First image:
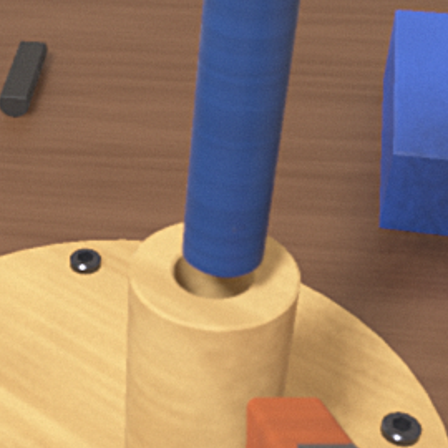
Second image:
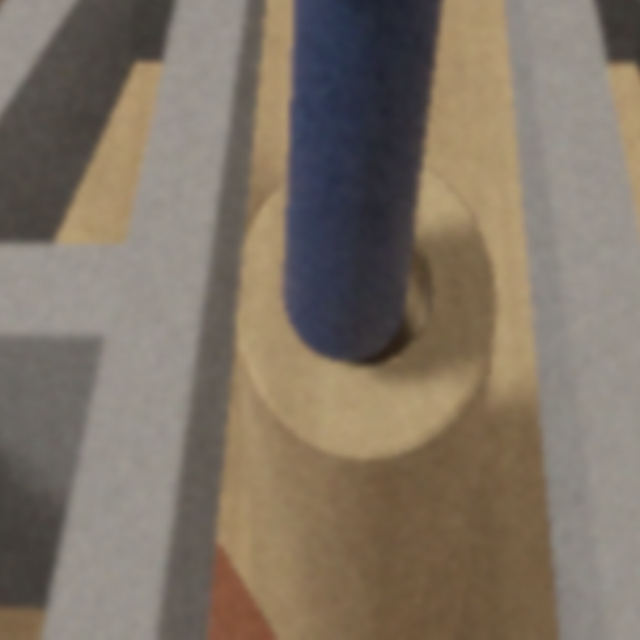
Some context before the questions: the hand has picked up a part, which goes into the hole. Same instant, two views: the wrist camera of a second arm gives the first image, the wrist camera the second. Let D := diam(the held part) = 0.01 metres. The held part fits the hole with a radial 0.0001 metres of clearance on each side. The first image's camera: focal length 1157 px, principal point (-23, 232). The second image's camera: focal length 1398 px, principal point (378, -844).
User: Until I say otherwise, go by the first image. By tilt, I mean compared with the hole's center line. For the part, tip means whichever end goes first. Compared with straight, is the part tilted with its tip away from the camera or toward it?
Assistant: It's tilted with its tip toward the camera.
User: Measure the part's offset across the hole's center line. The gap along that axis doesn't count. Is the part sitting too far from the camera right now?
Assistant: No
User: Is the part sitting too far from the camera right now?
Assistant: No
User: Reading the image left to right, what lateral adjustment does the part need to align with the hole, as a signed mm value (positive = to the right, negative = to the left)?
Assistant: -0.9 mm
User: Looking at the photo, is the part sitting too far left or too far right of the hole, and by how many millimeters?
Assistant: Too far right, 0.9 mm
